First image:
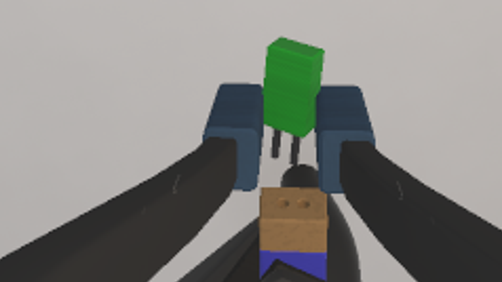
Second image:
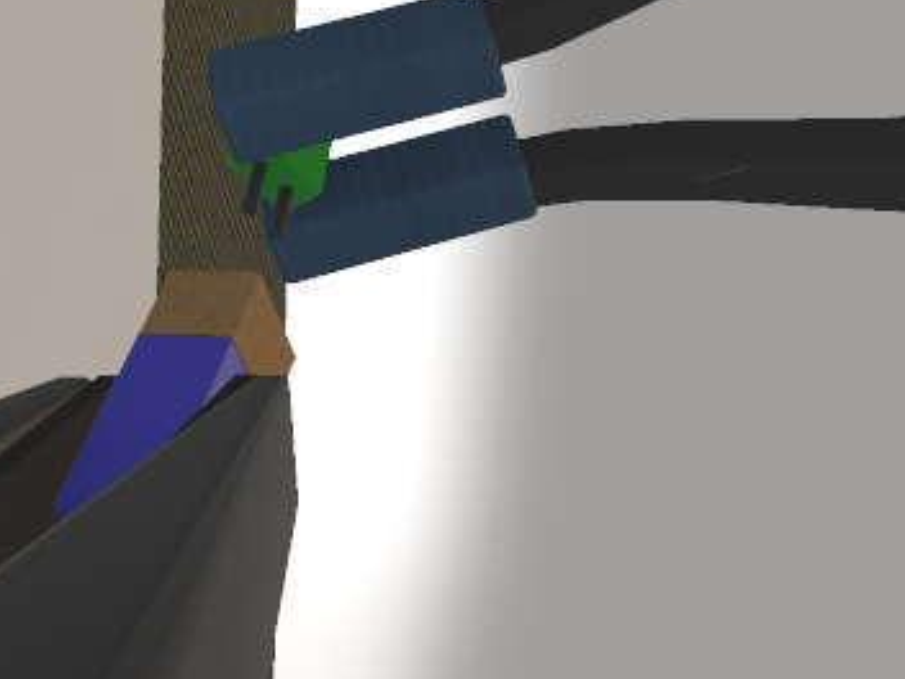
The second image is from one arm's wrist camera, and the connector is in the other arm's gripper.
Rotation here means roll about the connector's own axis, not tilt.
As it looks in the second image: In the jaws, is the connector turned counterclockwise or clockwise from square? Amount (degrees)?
Counterclockwise, 25.7°
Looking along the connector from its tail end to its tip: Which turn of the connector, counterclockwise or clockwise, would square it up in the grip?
Counterclockwise
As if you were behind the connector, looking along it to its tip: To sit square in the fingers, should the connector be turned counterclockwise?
Yes
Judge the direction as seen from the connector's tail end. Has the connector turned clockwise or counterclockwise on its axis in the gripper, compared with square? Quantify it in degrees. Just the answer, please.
Clockwise, 25.7°
